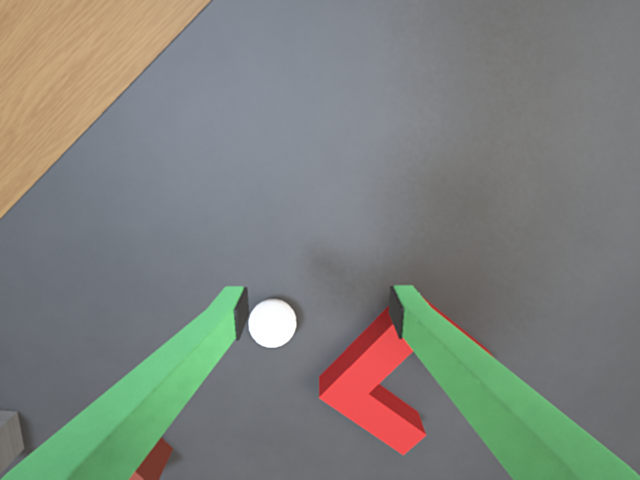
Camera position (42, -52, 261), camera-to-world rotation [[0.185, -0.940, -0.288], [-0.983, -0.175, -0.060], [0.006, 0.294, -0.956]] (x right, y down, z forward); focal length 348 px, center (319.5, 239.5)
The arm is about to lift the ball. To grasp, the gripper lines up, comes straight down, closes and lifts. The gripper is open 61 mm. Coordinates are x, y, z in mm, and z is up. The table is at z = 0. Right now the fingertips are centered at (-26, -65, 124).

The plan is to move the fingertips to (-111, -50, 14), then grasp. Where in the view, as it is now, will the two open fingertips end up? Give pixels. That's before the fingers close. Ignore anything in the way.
(242, 328) and (318, 327)

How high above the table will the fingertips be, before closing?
14 mm

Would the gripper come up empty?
No.

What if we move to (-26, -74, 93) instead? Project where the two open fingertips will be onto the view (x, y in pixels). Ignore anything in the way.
(278, 275) and (395, 275)

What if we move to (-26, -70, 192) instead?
(216, 429) and (462, 427)
